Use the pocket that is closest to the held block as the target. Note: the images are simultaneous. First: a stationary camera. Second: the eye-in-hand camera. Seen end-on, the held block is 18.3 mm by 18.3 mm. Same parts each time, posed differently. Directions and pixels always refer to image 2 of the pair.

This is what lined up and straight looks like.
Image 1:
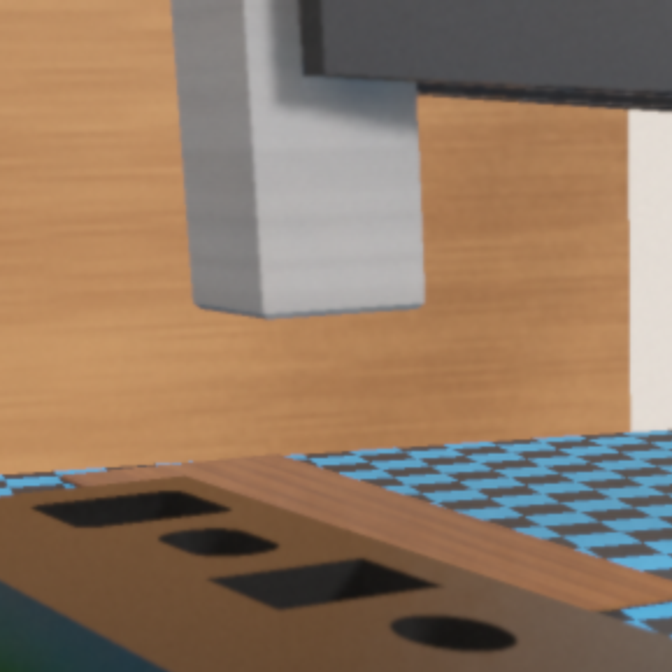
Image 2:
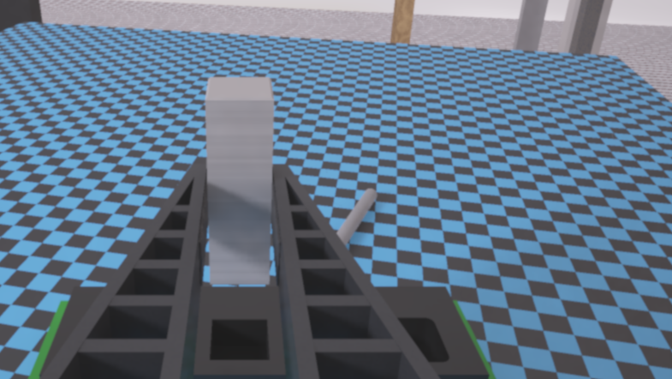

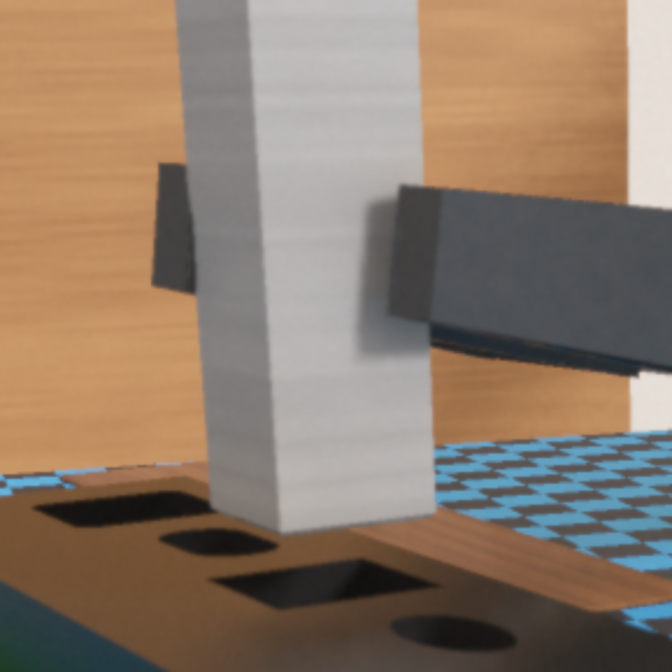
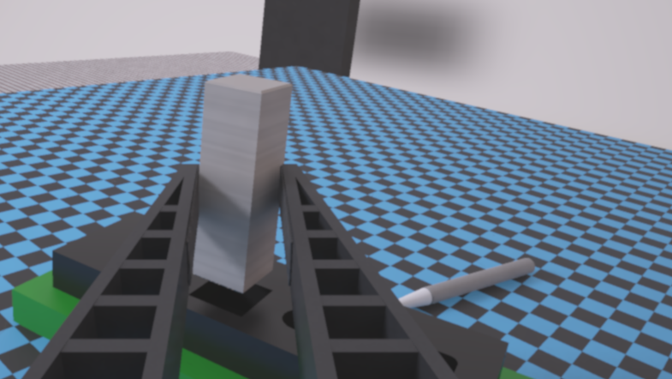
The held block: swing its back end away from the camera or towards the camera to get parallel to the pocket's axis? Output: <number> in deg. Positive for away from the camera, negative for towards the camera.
0

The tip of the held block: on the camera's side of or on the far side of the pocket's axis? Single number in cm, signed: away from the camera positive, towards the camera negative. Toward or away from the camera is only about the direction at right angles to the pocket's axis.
-0.07

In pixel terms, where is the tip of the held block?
[233, 273]

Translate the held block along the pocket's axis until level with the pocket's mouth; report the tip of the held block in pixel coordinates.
[231, 293]

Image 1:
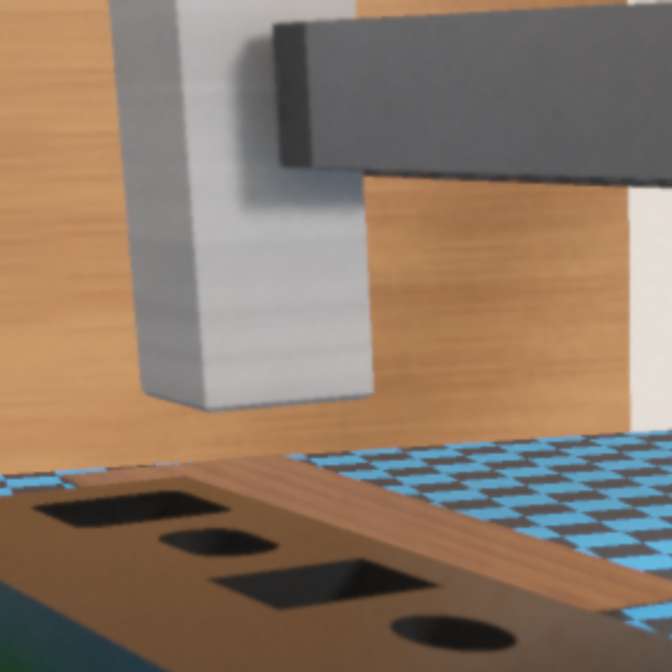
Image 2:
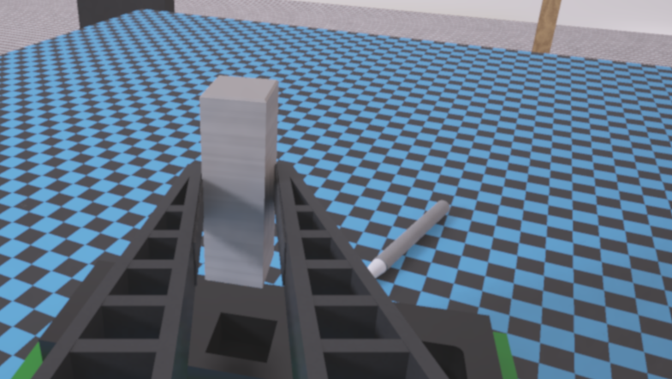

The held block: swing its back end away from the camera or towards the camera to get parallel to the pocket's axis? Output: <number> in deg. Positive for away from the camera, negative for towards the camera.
0

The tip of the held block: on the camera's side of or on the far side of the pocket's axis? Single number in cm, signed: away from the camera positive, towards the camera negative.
0.80

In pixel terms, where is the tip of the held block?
[240, 268]

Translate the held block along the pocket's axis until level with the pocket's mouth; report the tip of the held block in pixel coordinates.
[240, 319]
